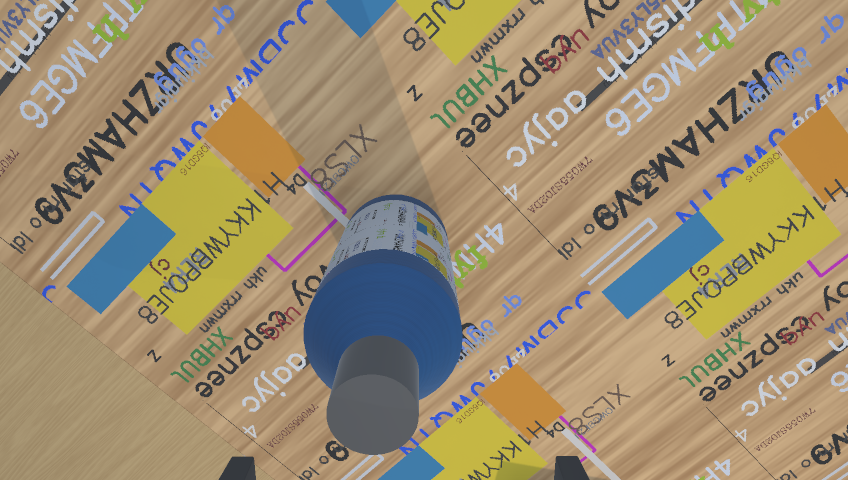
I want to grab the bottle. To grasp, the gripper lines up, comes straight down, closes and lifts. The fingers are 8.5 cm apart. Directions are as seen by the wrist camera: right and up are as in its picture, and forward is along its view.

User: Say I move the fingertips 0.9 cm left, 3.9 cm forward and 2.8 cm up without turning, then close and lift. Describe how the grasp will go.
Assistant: It's held firmly, and lifts cleanly.

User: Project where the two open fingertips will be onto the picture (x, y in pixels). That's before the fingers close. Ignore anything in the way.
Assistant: (263, 355) and (504, 355)

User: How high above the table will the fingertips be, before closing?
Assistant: 14.1 cm

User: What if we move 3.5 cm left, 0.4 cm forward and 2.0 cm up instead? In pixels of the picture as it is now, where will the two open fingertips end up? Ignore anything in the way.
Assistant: (141, 403) and (432, 403)

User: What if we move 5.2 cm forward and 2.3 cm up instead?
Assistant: (296, 359) and (522, 359)
